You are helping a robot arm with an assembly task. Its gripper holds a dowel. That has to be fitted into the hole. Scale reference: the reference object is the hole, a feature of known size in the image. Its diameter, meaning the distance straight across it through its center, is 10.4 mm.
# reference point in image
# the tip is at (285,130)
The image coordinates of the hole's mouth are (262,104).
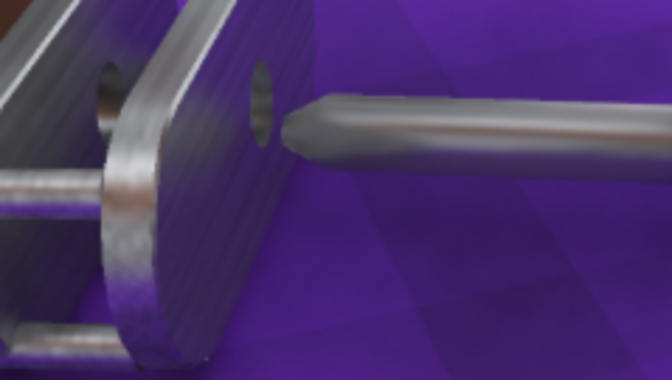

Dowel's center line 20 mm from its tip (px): (454,137)
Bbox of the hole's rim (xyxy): [250, 59, 273, 148]
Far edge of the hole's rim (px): (273,104)
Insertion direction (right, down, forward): [-0.97, -0.03, 0.23]
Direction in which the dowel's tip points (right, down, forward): [-0.97, -0.06, 0.21]
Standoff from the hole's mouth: 3.3 mm
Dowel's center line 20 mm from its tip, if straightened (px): (454,130)
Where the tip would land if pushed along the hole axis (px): (257,131)
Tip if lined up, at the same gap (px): (288,103)

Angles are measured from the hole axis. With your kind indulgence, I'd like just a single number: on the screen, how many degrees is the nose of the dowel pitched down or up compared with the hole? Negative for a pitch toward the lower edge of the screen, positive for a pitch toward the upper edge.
+2°

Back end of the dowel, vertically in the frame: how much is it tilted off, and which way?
2°, down

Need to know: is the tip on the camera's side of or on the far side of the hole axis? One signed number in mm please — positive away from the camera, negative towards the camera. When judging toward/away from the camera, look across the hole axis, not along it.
-1.9

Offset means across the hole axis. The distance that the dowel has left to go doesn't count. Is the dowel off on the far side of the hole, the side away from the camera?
No
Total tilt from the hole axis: 2°
